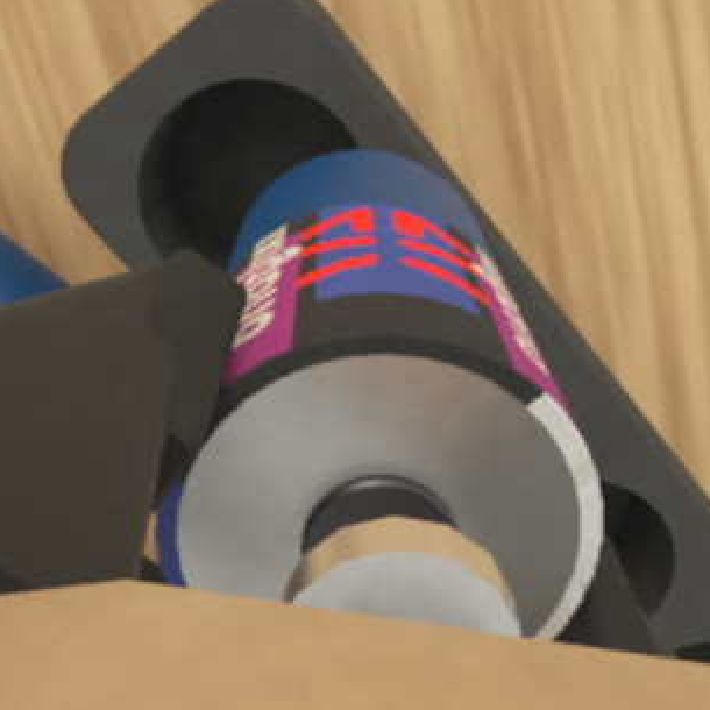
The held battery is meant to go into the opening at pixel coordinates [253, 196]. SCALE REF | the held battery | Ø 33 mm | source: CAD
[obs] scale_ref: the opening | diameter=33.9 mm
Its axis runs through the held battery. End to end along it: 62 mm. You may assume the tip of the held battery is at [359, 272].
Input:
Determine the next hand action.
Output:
Shift the held battery 16 mm left and 3 mm toward the camera. Then slide it straight in.
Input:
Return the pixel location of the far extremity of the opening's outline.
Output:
[235, 303]
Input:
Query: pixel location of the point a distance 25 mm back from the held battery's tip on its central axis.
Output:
[365, 347]
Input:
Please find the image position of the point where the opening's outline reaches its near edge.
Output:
[272, 81]
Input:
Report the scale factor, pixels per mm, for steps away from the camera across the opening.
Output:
6.7
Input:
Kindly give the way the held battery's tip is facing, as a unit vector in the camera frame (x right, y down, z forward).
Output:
[-0.02, -0.34, 0.94]
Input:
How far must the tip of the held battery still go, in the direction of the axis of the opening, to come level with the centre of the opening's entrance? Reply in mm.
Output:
Unclear from nearly end-on: about 4 to 20 mm. A side view would help.
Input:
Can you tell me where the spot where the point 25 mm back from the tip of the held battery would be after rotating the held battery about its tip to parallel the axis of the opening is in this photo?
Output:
[360, 344]
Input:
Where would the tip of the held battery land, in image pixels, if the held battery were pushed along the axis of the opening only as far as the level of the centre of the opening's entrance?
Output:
[359, 238]
